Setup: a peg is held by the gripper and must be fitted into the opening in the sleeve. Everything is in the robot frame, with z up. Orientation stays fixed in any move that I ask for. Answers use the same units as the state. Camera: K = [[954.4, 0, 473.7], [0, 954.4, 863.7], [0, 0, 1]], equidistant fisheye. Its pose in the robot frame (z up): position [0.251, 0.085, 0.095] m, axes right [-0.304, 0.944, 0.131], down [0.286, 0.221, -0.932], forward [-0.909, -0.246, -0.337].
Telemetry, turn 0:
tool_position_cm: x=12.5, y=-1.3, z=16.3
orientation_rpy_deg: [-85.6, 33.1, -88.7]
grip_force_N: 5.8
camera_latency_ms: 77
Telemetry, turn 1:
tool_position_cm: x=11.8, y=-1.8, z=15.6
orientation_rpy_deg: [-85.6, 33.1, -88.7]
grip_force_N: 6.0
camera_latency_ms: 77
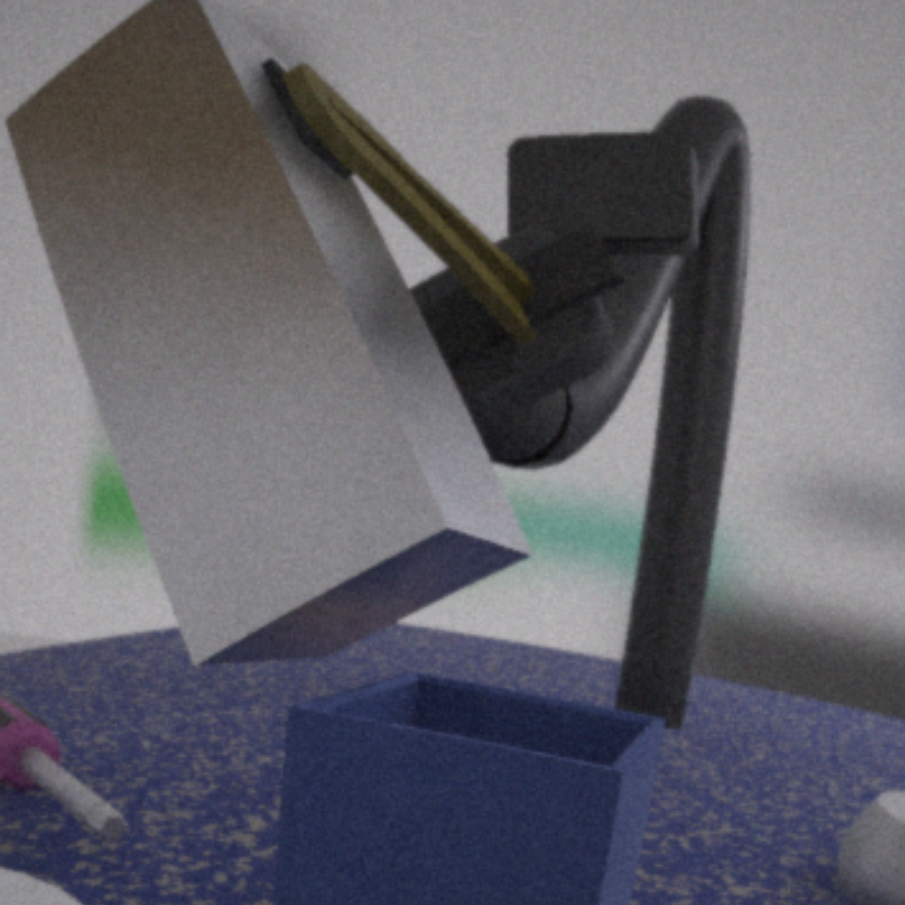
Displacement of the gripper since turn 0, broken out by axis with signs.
x=-0.7, y=-0.5, z=-0.7
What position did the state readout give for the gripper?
x=11.8, y=-1.8, z=15.6
